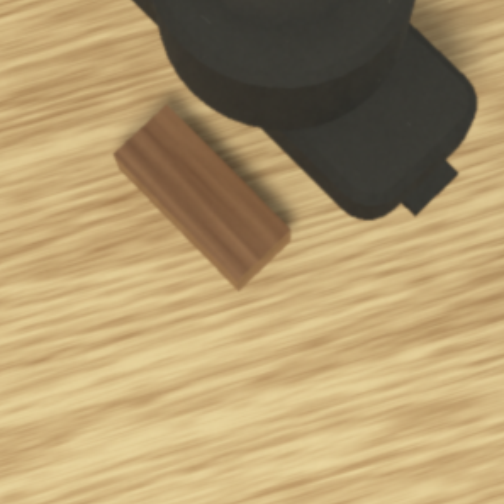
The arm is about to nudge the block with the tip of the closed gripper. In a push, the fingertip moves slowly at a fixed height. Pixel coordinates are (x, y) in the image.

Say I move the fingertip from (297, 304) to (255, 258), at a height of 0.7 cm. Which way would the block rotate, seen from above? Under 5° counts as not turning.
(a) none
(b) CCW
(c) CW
a
